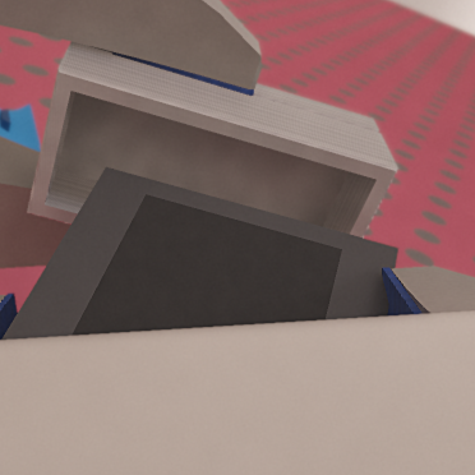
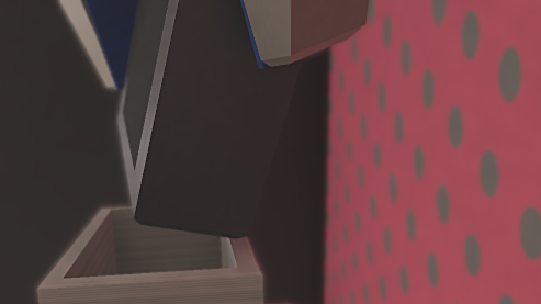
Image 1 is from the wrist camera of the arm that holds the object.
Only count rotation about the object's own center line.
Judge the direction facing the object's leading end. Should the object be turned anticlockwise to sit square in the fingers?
no
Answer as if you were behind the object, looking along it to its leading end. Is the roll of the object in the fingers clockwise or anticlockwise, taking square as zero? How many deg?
clockwise, 11°
